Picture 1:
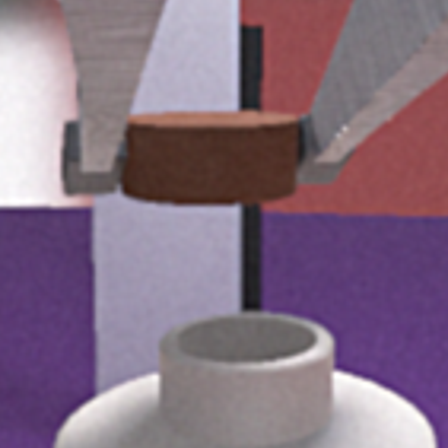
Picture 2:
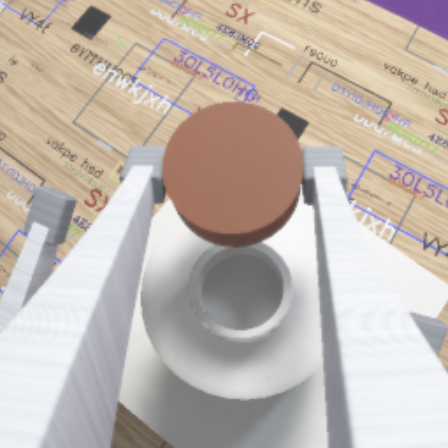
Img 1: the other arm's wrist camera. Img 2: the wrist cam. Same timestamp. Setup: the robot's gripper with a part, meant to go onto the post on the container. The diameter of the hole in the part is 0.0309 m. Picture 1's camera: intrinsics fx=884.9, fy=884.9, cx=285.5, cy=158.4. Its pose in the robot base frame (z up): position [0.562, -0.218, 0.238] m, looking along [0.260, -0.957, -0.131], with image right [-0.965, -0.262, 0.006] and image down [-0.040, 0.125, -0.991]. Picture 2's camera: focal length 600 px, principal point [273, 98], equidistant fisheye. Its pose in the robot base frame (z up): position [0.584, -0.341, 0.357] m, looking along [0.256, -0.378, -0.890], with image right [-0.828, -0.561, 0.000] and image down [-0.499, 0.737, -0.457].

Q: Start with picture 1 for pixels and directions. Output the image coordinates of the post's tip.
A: [246, 338]
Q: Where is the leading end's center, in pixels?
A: [209, 190]
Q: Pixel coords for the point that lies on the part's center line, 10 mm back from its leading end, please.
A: [209, 139]
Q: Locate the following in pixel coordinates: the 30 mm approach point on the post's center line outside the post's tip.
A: [246, 165]
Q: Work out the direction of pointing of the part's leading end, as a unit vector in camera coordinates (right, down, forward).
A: [-0.01, 0.99, 0.13]
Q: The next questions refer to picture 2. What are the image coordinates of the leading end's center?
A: [235, 184]
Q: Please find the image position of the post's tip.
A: [240, 287]
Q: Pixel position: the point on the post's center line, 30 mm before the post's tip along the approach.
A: [233, 267]
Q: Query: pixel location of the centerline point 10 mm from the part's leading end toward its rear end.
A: [233, 170]
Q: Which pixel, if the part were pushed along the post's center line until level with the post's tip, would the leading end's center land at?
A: [240, 208]
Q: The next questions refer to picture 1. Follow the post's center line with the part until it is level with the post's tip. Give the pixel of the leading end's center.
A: [210, 300]
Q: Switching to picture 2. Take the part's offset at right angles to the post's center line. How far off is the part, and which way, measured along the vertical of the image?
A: 23.8 mm toward the top
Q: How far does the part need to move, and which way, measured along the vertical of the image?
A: 23.8 mm toward the bottom
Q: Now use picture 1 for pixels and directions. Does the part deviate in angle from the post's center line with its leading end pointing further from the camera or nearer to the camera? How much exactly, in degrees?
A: 0°
